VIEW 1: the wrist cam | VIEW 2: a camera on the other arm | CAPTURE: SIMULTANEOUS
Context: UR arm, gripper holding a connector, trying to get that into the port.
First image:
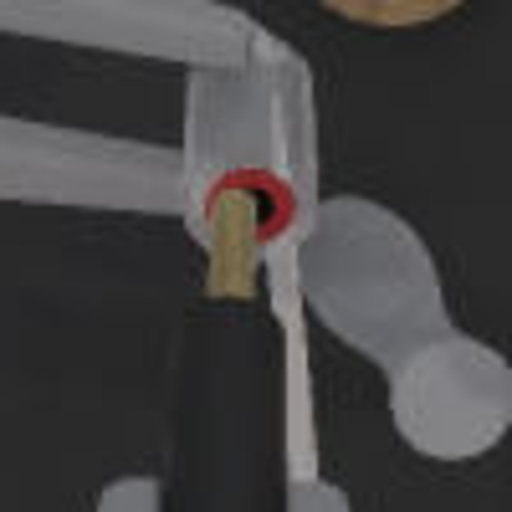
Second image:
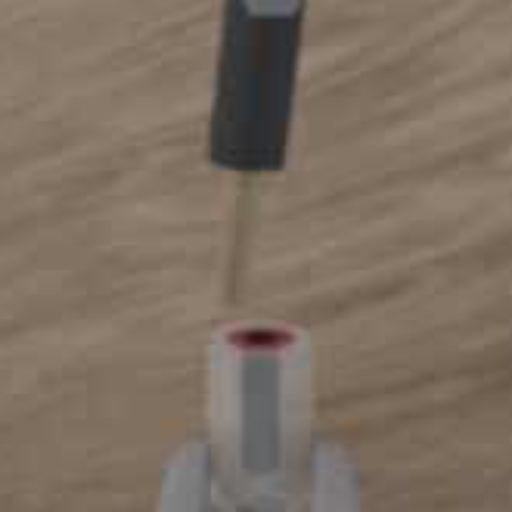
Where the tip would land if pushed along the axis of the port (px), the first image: (233, 170)

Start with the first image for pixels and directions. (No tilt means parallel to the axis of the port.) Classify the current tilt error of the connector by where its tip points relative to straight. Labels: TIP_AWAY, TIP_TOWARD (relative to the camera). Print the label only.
TIP_TOWARD

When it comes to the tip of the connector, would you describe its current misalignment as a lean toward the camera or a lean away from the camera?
Toward
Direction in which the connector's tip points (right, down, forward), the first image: [-0.01, -0.44, 0.90]
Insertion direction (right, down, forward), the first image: [-0.03, -0.33, 0.94]
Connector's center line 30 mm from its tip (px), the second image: (257, 63)
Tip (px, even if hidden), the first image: (233, 201)
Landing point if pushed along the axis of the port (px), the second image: (228, 343)
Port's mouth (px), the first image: (250, 206)
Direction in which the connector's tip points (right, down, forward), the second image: [-0.12, 0.99, 0.12]

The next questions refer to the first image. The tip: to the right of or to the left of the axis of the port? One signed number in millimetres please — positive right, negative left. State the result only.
-1.5
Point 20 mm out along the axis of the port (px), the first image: (250, 332)

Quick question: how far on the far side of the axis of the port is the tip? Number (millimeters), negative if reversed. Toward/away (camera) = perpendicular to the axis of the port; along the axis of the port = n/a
-4.1

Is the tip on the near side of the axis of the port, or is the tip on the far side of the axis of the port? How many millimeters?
Near side, 4.1 mm
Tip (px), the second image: (228, 303)
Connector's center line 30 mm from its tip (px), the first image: (226, 437)
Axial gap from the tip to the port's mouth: 5.3 mm
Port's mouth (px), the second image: (260, 338)
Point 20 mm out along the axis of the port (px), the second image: (260, 183)
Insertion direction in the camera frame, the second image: [0.00, 0.99, 0.12]

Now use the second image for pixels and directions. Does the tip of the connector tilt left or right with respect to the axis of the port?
Left

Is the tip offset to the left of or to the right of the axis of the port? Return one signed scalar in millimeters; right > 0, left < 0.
-4.0
